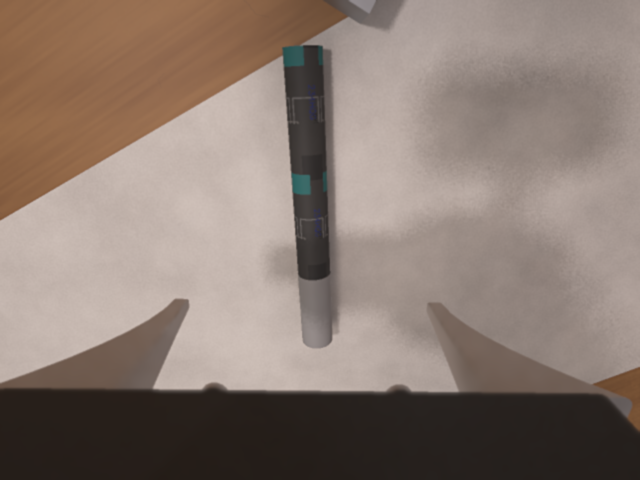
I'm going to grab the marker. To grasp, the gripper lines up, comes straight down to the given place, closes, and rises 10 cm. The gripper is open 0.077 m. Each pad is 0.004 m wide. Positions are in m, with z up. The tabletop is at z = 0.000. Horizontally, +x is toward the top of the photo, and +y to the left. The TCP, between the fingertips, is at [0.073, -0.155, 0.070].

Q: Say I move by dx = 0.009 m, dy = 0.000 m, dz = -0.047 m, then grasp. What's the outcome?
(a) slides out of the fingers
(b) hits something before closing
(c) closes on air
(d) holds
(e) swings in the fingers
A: c
